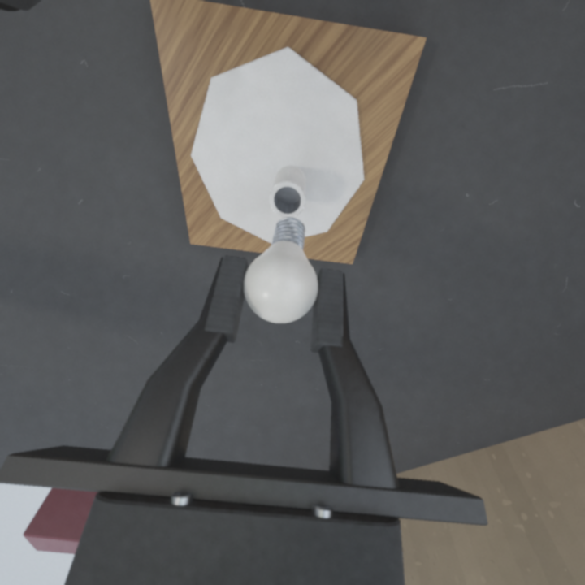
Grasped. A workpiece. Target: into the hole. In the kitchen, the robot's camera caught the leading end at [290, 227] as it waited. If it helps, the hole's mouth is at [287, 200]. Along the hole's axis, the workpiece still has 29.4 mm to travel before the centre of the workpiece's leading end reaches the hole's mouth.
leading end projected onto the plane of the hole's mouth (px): [293, 203]
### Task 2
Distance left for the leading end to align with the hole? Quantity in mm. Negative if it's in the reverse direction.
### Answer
3.4
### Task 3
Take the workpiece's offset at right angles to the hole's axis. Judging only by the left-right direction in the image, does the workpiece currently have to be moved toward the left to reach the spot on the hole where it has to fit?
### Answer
Yes
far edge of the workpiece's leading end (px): [289, 237]
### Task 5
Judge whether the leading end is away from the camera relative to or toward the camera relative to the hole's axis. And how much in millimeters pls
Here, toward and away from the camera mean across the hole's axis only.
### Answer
away, 0.9 mm
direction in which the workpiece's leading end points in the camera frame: [0.12, -0.86, 0.49]
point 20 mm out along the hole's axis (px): [284, 215]
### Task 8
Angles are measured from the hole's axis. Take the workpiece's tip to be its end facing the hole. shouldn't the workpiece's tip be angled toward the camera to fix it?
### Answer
no
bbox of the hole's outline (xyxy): [273, 186, 301, 213]
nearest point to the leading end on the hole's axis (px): [283, 224]
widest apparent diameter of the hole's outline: 28 px
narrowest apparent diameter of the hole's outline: 27 px
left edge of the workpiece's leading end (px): [276, 225]
